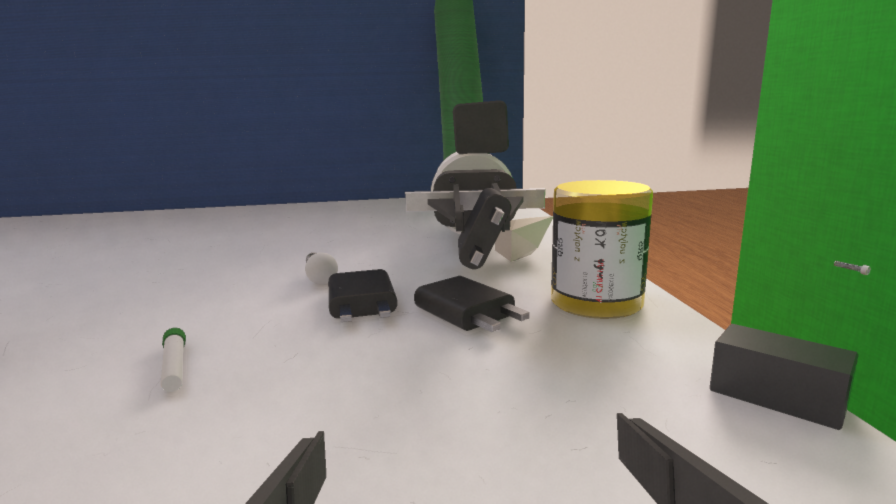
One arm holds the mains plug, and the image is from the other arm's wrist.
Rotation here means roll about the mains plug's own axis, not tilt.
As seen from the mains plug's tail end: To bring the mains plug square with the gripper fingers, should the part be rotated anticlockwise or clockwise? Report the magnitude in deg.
Clockwise, 27.3°
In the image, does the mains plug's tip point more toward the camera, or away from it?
Toward
